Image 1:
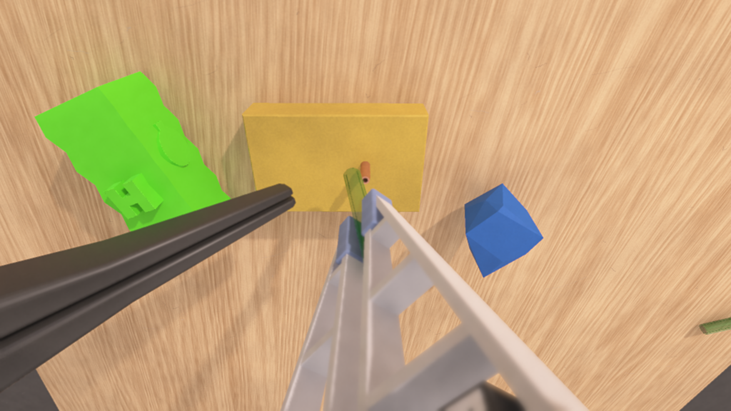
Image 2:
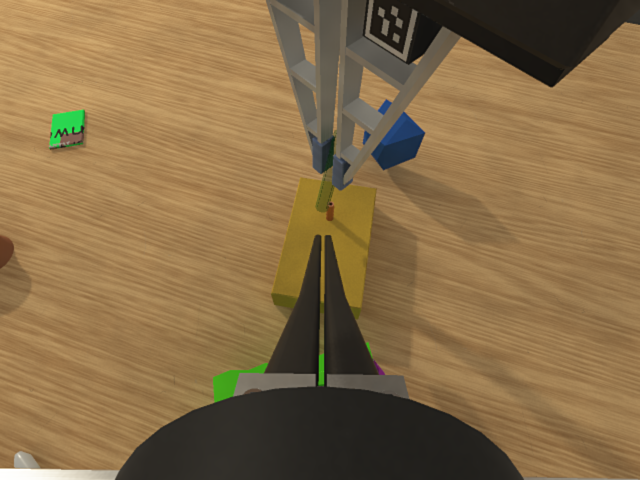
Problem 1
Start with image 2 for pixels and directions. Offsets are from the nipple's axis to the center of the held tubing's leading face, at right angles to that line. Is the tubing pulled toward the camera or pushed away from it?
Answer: pulled
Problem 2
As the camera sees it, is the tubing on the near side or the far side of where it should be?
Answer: the near side
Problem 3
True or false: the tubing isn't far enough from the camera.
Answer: True
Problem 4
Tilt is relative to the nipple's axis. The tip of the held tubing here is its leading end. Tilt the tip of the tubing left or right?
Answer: Right
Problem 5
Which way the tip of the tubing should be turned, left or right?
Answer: It should be turned to the right.
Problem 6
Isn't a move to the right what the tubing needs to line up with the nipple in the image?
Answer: Yes
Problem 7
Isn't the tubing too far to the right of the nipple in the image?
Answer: No
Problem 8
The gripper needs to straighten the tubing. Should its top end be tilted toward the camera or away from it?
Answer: toward
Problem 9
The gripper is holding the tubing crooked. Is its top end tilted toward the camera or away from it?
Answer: away
